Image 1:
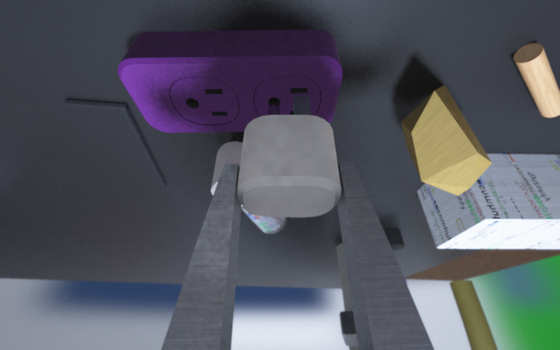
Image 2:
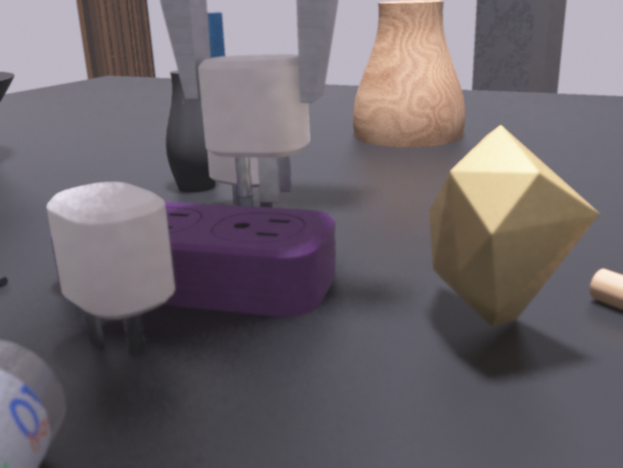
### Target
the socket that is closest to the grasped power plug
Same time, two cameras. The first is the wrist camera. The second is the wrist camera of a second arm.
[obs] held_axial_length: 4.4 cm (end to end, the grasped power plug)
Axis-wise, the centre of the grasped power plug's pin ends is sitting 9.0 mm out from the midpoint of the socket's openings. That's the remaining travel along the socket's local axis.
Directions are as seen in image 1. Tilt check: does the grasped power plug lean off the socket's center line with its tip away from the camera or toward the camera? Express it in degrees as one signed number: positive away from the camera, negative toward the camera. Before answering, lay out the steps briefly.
Tip at (288, 108)
30 mm back along its center line: (288, 166)
If it were straight, that would be at (290, 167)
The difference has a component of 0.7 px toward the camera
At about 1.64 px/mm, that's 0.7 / 1.64 = 0.4 mm
Its tail end leans asin(0.4 / 30) = 1° that way, so its tip points away from the camera
Answer: 1
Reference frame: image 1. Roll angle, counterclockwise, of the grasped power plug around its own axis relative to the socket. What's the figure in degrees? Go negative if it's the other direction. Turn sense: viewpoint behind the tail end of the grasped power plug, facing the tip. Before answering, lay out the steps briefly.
Across its tip, its midline runs from (268, 108) to (307, 108)
Matched to the socket, that would run from (268, 108) to (307, 108)
So it's rolled about 0°
Answer: 0
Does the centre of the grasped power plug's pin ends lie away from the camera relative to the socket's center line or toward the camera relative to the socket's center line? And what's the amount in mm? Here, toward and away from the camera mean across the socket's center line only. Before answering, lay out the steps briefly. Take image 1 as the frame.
Image 1: tip at (288, 108), socket at (287, 102)
Image 2: tip at (262, 196), socket at (258, 226)
Let g be the gap along the axis, d the offset away from image 1's camera, and s the offset to the right in image 1
s ≈ 0.3 mm
In image 1 it looks 2.4 mm out along the axis: 0.65 g + 0.76 d = 2.4
In image 2 it looks 9.9 mm out along the axis: 0.94 g - 0.32 d - 0.11 s = 9.9
Solving: g = 9.0 mm, d = -4.6 mm
Answer: Toward, 4.6 mm
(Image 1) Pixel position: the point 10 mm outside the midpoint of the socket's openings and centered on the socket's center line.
(287, 118)
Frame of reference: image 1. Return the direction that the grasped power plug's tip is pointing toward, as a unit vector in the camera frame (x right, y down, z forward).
[0.01, -0.82, 0.57]
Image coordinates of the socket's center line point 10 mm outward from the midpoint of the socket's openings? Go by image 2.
(256, 197)
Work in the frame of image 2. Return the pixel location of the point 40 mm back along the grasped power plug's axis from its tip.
(252, 72)
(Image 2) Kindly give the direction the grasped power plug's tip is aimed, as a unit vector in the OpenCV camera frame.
[0.04, 0.94, 0.34]
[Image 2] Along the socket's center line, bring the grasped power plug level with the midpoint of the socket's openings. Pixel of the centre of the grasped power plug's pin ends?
(263, 222)
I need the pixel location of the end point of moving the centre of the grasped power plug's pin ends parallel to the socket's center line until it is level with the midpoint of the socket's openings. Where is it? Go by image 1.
(287, 94)
